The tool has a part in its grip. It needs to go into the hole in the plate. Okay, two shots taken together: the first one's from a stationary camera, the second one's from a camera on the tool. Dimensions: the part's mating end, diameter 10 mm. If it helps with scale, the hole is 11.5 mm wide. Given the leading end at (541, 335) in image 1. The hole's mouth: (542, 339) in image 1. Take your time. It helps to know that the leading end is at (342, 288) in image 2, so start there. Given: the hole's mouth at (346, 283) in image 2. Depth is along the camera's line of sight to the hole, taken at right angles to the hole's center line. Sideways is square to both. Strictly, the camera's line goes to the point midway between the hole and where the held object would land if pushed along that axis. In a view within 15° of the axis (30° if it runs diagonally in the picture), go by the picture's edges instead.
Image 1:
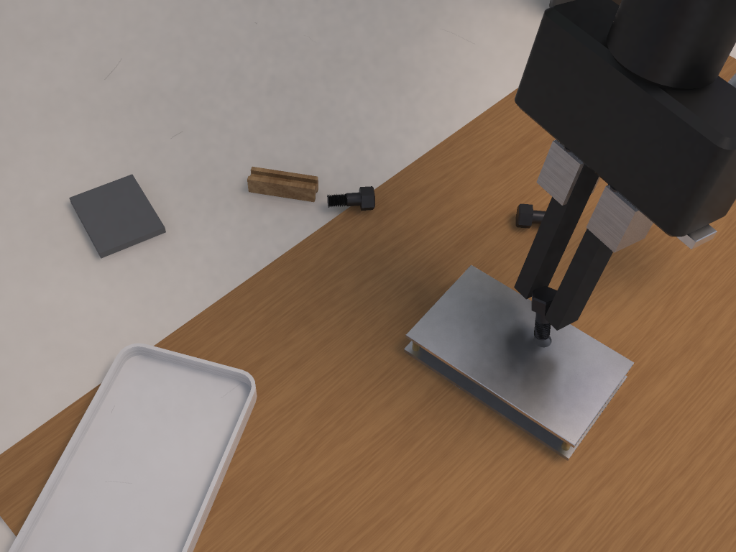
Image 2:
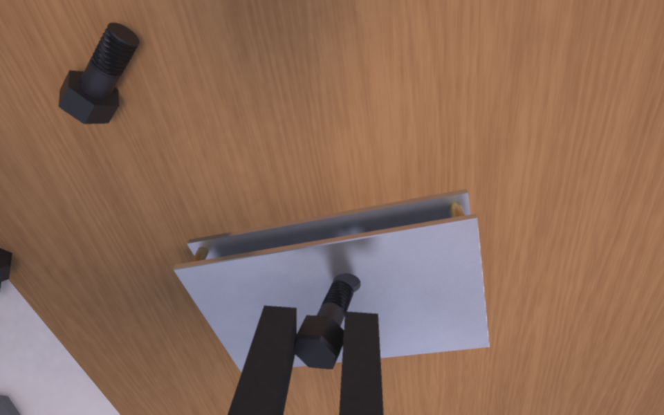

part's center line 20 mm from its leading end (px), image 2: (327, 324)
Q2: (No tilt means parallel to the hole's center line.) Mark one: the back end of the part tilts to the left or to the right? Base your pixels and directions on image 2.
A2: left
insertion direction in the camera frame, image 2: [0.07, -0.57, 0.82]
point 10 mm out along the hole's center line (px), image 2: (345, 302)
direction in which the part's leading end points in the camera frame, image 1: [0.05, 0.78, 0.62]
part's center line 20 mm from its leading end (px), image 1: (544, 311)
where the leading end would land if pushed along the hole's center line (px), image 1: (540, 338)
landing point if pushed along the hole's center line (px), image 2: (343, 283)
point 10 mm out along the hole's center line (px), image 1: (545, 330)
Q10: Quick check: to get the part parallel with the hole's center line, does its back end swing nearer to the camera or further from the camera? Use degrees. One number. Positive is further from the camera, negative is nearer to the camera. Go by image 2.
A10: +4
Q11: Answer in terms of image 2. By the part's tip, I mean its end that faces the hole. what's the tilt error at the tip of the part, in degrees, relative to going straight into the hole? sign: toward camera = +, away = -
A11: -4°
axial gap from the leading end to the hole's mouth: 3.0 mm
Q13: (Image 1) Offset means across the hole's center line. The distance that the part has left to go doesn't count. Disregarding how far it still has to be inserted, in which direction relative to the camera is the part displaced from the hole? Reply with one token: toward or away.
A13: away
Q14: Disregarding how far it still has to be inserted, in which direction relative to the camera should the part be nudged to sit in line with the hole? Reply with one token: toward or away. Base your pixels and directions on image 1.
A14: toward
